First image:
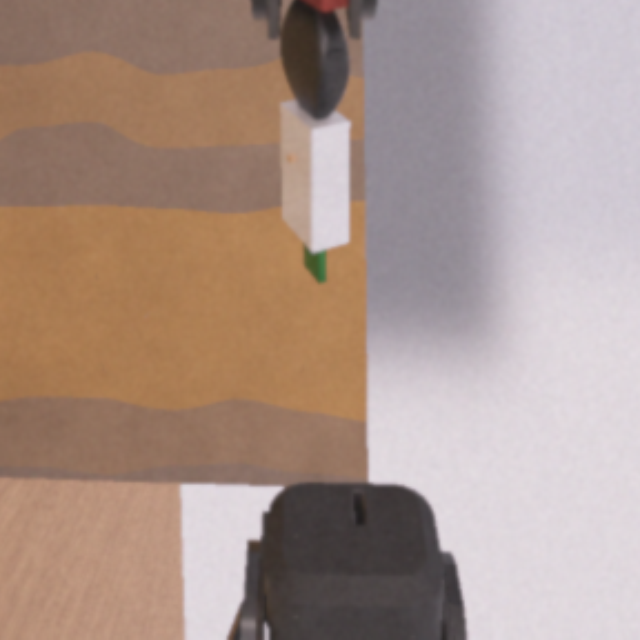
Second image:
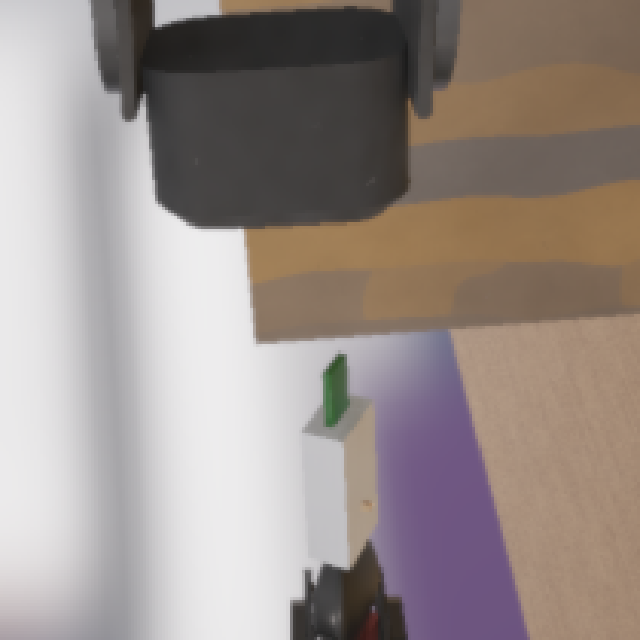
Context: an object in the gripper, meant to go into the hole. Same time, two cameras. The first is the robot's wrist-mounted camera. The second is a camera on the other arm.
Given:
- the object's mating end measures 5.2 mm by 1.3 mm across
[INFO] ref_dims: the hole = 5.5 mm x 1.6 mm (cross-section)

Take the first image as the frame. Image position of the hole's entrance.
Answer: (359, 507)

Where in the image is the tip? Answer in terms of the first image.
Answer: (315, 273)

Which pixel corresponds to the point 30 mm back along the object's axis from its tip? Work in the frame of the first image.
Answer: (313, 83)

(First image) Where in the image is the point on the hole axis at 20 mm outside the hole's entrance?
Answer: (361, 393)

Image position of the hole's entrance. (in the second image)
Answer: (271, 183)

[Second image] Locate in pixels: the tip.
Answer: (334, 363)

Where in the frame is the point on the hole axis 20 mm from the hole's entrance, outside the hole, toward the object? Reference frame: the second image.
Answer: (282, 356)

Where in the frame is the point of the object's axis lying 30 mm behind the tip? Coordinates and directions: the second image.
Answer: (344, 566)

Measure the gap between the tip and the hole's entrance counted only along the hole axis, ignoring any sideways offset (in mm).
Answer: 29.4 mm

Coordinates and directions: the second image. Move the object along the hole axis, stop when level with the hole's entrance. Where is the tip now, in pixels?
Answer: (323, 133)

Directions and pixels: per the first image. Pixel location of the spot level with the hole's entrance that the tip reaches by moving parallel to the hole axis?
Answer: (316, 433)

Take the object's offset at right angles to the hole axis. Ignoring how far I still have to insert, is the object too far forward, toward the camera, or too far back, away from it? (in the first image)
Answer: It's too far back.

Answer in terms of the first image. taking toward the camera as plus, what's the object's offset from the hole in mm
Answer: -13.2 mm

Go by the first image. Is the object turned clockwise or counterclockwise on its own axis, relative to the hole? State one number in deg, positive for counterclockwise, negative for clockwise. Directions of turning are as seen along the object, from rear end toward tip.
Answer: 26

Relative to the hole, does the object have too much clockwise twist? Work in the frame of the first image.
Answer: No.

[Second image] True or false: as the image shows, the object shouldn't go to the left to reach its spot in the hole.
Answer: False

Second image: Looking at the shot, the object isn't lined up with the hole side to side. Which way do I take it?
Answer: Left
